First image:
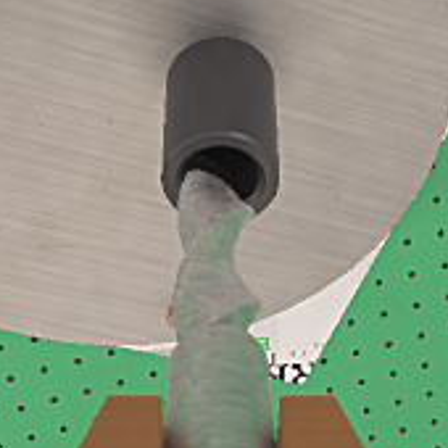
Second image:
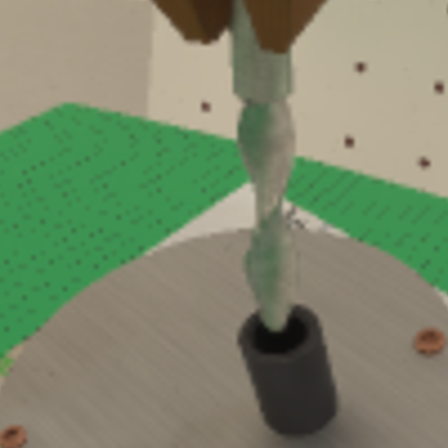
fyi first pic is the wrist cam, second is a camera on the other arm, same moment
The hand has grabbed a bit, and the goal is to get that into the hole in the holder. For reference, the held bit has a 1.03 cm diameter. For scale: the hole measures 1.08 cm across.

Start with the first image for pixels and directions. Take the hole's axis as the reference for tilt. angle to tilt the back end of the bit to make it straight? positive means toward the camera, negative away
-18°

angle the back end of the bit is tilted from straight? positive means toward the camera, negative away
+18°
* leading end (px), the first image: (215, 196)
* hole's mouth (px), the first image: (220, 182)
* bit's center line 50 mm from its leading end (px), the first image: (219, 392)
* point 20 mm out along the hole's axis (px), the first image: (220, 283)
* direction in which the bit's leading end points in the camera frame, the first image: [-0.01, -0.56, 0.83]
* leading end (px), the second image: (272, 317)
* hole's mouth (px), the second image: (278, 331)
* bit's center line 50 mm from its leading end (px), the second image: (262, 66)
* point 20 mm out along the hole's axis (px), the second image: (256, 254)
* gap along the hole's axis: 3 mm
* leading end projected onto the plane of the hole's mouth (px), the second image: (276, 329)
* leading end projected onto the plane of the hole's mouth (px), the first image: (215, 181)
